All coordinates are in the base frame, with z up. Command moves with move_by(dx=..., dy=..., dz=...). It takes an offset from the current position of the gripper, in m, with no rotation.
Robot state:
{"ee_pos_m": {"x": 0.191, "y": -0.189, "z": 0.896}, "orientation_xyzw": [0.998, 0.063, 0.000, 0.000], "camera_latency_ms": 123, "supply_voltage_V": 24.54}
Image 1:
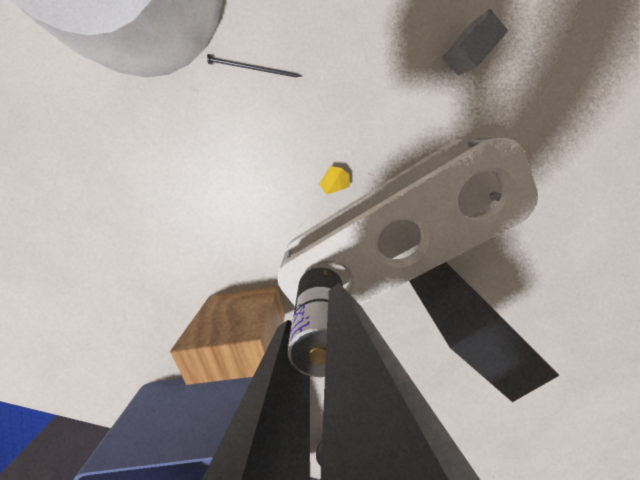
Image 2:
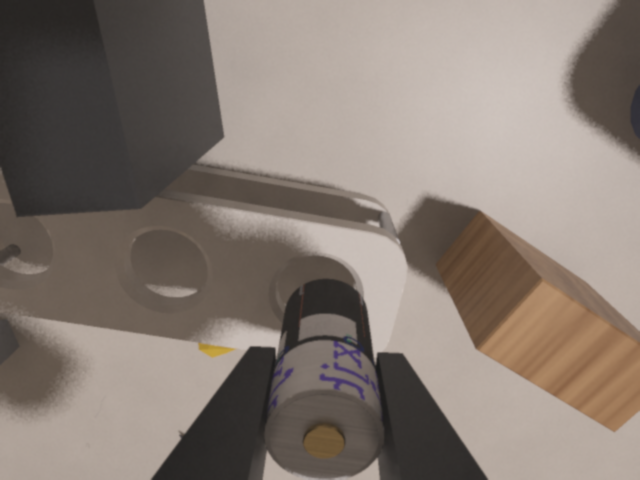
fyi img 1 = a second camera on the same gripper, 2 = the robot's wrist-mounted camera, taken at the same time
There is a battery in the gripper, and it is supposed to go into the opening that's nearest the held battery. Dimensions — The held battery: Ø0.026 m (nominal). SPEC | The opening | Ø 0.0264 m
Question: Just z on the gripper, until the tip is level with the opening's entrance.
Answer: move_by(dx=0.000, dy=0.000, dz=-0.005)
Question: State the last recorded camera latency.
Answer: 123 ms
